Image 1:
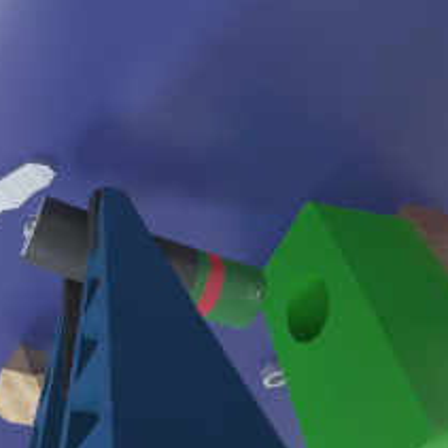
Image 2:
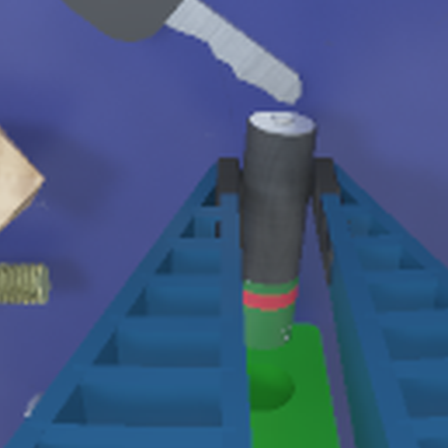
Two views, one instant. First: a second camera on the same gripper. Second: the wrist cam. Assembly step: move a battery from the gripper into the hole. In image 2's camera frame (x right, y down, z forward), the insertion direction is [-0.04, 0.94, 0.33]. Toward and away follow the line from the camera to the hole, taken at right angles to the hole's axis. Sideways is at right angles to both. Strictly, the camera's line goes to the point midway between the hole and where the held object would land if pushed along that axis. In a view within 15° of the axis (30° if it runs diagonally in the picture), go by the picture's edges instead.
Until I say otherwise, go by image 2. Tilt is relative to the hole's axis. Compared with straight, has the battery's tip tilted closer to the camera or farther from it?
Closer to the camera.

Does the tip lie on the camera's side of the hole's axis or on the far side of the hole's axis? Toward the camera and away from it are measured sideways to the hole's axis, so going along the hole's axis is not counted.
Far side

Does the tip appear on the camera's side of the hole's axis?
No
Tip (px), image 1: (249, 298)
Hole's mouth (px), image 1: (306, 308)
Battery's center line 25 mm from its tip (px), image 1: (146, 267)
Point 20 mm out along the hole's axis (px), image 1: (232, 301)
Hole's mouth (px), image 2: (258, 386)
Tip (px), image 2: (259, 332)
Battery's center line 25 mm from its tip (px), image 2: (270, 234)
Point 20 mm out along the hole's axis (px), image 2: (259, 321)
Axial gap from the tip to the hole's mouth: 15.4 mm
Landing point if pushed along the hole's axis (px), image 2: (258, 382)
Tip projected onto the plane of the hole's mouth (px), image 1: (304, 303)
